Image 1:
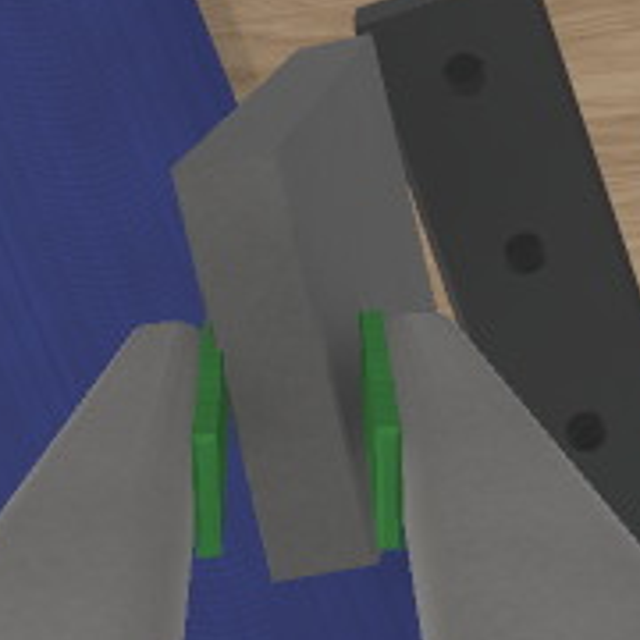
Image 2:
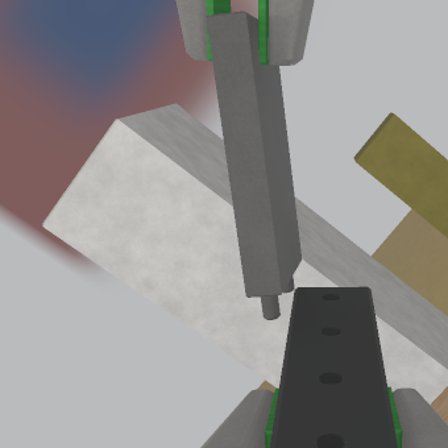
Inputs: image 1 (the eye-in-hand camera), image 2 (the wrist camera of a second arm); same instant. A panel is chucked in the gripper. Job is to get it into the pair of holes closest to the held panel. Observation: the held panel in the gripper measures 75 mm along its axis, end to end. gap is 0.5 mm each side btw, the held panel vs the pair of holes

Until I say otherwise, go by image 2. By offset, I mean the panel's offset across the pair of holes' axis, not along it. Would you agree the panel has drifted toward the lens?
No
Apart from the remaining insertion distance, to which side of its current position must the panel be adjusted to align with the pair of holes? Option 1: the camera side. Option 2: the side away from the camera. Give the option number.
1
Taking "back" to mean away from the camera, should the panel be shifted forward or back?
forward
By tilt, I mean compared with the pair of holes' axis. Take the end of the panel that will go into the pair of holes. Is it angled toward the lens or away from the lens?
Toward the lens
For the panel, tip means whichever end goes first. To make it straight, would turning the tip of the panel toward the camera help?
No
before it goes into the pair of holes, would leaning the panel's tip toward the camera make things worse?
yes
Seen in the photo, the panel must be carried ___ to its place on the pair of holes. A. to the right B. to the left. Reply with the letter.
A
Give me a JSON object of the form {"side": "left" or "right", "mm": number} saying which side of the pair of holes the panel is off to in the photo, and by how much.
{"side": "left", "mm": 14}
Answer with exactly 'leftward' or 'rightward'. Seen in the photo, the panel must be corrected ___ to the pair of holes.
rightward
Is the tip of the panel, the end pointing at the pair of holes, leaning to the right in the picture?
Yes
